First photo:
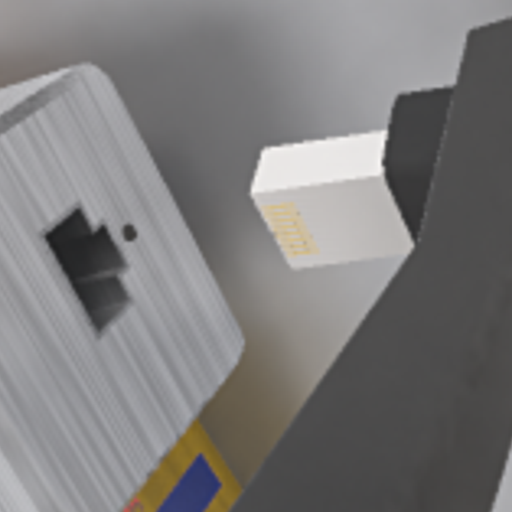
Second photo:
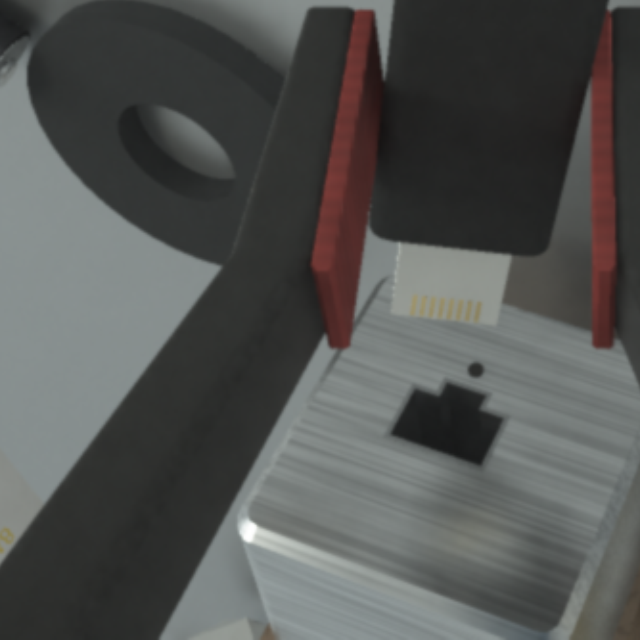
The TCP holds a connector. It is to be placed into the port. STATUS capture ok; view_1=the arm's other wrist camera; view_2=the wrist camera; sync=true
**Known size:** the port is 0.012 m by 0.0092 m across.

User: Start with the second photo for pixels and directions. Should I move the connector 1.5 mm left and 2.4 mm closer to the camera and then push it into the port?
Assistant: No. Swing the connector's back end 10° left, pivoting on its tip. Roll it 21° clockwise, as seen from its back end. Then make that move, and guide it straight in.
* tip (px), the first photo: (276, 209)
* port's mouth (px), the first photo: (88, 269)
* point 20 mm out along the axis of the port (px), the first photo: (249, 225)
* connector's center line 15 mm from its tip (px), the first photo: (414, 190)
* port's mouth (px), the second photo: (447, 426)
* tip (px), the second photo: (445, 297)
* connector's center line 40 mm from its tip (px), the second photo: (493, 27)
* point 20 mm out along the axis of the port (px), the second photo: (435, 326)
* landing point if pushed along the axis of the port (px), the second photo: (457, 407)
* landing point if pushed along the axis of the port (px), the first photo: (102, 257)
